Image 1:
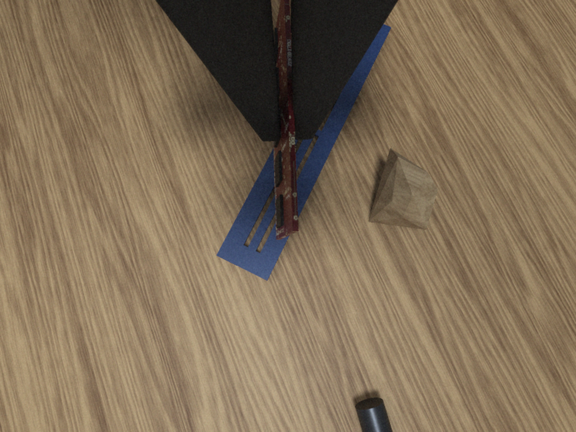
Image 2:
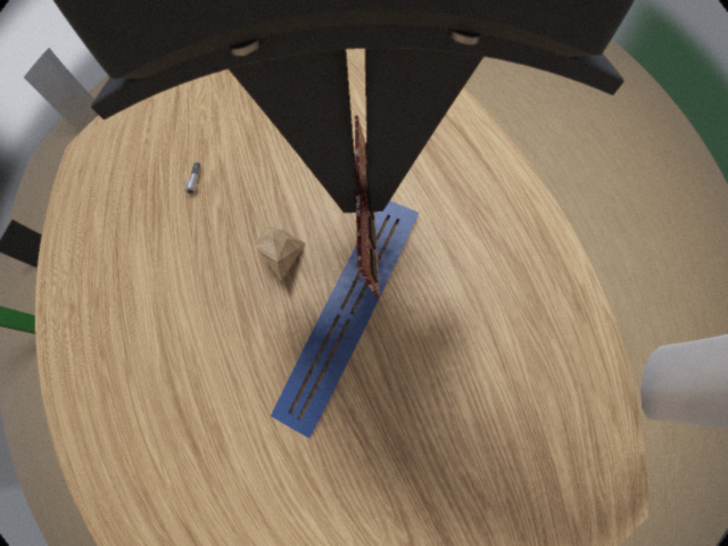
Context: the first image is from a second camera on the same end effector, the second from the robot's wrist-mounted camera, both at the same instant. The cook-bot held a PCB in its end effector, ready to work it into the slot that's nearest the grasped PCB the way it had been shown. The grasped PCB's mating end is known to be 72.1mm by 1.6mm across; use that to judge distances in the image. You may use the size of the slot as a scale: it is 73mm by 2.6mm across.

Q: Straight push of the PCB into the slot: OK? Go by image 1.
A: No. Swing the PCB's upper end 7.8 degrees left and 5.6 degrees farther from the camera, pivoting on its lower end. Roll it 28.3 degrees clockwise, as seen from its upper end. Move the PCB 2.0 mm farther from the camera. Then push it straight in.
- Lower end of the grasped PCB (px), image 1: [275, 144]
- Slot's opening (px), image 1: [276, 185]
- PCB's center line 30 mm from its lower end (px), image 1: [287, 109]
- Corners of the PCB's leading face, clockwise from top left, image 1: [270, 58], [274, 58], [280, 235], [276, 235]
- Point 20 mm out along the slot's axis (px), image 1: [276, 172]
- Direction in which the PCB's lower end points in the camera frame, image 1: [-0.16, 0.13, 0.98]
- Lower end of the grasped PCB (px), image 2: [373, 223]
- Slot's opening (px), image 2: [376, 264]
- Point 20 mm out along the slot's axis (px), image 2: [375, 253]
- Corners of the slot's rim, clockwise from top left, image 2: [396, 218], [399, 220], [353, 314], [350, 312]
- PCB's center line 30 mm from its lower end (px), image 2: [360, 182]
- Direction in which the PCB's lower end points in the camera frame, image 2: [0.20, 0.35, 0.91]
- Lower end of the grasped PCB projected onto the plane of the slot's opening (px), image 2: [375, 261]
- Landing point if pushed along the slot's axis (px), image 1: [277, 189]
